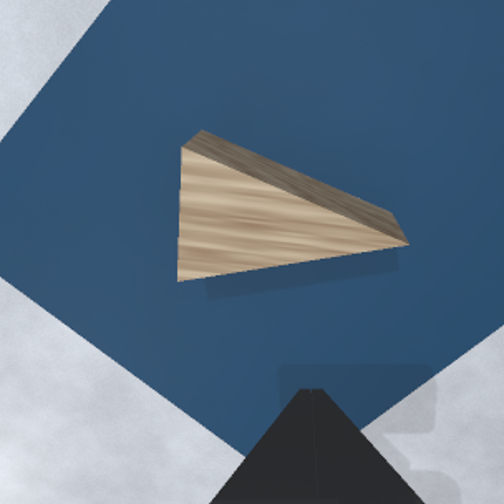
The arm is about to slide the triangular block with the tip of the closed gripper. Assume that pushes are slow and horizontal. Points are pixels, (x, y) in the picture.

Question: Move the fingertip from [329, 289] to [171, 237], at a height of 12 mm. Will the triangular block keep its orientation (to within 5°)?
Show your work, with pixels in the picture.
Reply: In the picture, it goes mostly left.
The center of mass is at [260, 211]. Projected to the push's height, it's at [261, 206].
The push's line passes below the center of mass.
Pushing left, below the center of mass, turns it clockwise.
Answer: No
